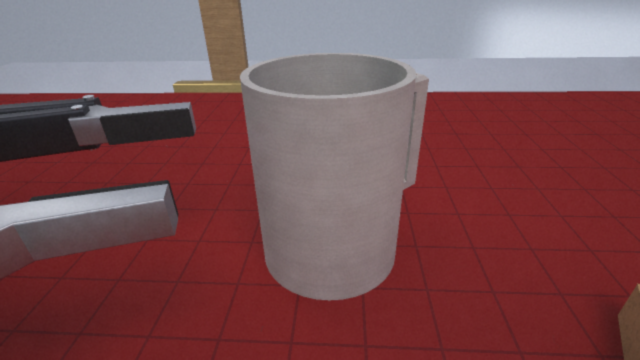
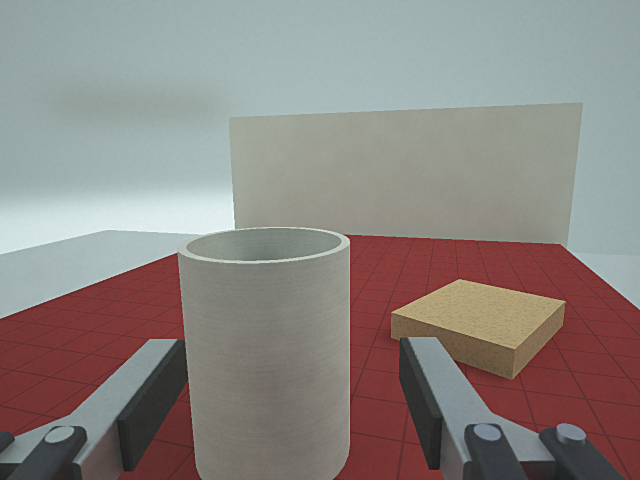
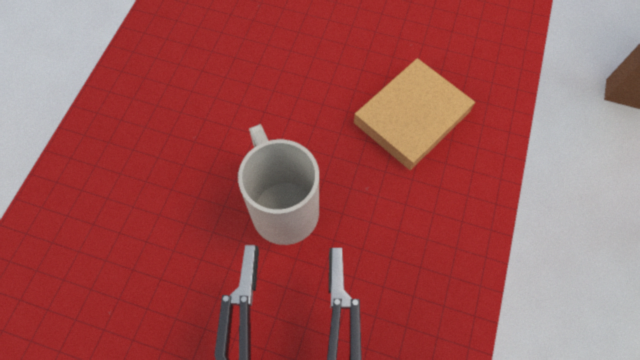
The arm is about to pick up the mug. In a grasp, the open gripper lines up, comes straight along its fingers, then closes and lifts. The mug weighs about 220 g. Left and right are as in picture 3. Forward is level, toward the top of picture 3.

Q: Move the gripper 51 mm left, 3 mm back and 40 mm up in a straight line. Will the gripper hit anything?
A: No.
